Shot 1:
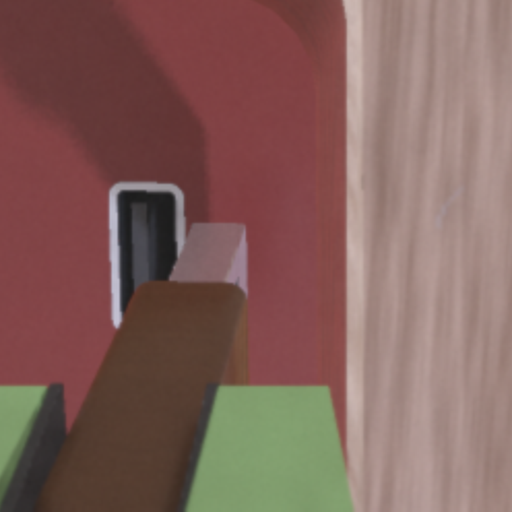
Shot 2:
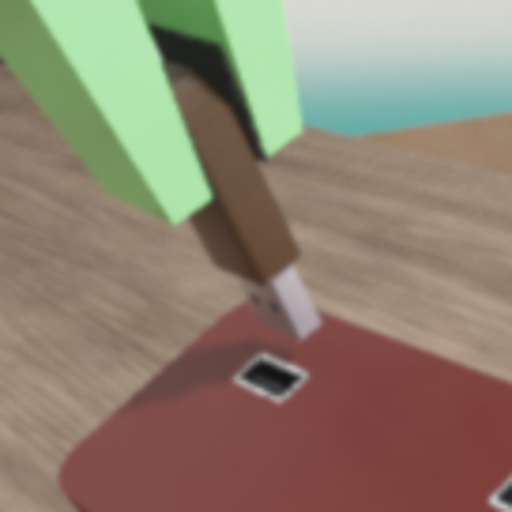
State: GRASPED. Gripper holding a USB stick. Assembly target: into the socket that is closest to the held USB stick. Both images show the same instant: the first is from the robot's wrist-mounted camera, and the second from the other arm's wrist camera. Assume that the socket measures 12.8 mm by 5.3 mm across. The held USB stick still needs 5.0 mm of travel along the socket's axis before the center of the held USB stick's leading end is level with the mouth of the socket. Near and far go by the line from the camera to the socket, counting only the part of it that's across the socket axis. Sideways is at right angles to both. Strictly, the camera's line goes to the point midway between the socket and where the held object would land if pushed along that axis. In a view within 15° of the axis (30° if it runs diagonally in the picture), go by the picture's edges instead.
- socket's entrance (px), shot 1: (148, 259)
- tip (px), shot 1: (221, 288)
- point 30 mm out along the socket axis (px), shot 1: (31, 456)
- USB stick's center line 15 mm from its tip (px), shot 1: (186, 389)
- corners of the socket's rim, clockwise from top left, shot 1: (116, 189), (175, 191), (179, 328), (120, 325)
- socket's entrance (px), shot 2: (270, 377)
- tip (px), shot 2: (290, 322)
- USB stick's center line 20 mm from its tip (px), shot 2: (235, 217)
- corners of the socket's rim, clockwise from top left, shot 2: (237, 378), (260, 357), (305, 376), (281, 399)
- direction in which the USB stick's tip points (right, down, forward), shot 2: [0.35, 0.64, 0.68]
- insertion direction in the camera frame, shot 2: [0.40, 0.64, 0.66]
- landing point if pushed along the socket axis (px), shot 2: (304, 346)
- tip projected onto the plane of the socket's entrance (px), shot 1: (232, 262)
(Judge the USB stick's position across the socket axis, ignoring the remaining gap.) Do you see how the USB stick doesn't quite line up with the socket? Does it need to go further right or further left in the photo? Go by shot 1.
It needs to go further left.
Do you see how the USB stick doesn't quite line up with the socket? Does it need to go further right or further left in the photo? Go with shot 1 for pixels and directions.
It needs to go further left.
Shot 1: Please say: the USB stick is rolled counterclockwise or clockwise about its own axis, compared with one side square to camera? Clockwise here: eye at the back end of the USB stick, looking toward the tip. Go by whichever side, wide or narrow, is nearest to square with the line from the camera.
counterclockwise
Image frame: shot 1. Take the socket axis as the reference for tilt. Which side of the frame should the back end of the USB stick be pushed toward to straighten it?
Left
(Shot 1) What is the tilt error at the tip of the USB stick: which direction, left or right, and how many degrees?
Left, 3°
